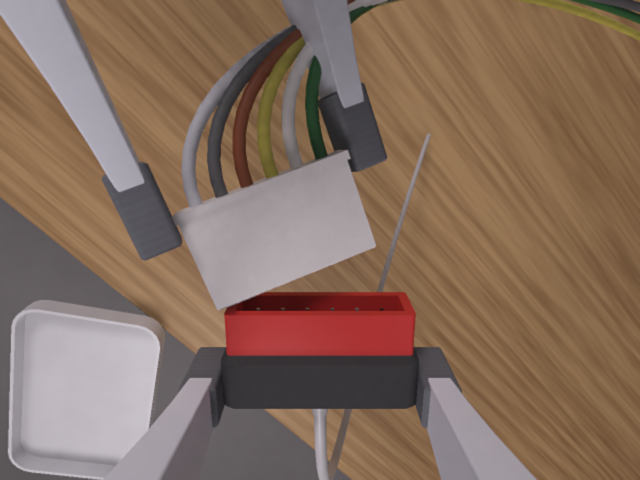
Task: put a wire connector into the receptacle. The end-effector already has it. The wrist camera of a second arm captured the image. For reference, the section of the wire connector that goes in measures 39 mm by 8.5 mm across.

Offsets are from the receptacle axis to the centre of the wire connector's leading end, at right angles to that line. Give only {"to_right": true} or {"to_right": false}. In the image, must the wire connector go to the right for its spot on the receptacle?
{"to_right": true}
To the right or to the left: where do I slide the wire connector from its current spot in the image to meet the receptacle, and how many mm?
To the right, 5.6 mm
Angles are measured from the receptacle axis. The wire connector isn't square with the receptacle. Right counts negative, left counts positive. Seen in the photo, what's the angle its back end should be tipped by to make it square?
-20°
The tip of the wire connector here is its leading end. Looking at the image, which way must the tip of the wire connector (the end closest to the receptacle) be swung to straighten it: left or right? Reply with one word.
left
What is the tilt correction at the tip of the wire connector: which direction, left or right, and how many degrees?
Left, 20°
